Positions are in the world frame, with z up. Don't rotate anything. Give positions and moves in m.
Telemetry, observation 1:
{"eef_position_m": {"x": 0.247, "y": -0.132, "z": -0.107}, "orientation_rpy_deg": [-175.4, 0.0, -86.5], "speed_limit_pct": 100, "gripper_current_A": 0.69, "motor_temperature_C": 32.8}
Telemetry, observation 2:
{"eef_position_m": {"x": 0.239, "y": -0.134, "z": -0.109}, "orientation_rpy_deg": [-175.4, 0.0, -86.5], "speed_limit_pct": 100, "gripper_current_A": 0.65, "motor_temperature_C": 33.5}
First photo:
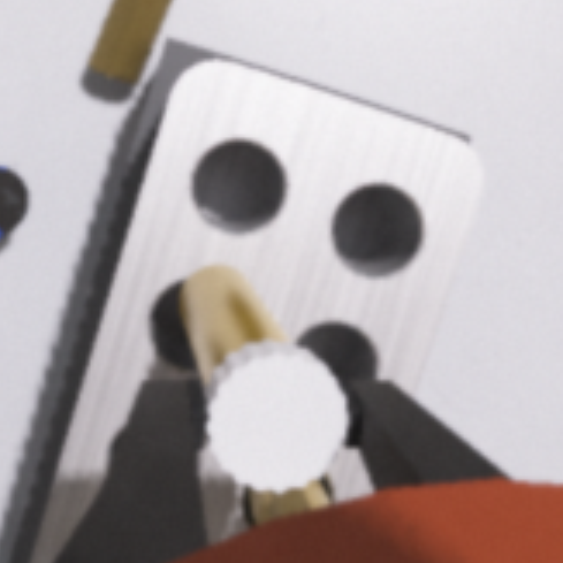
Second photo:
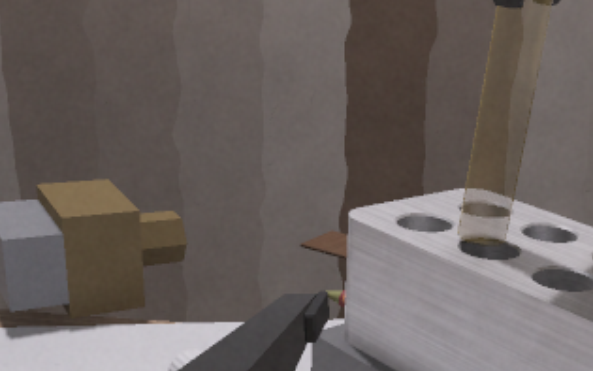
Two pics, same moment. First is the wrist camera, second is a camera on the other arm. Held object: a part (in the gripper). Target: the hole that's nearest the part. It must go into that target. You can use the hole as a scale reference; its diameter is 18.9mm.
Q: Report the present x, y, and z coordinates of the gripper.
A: {"x": 0.239, "y": -0.134, "z": -0.109}
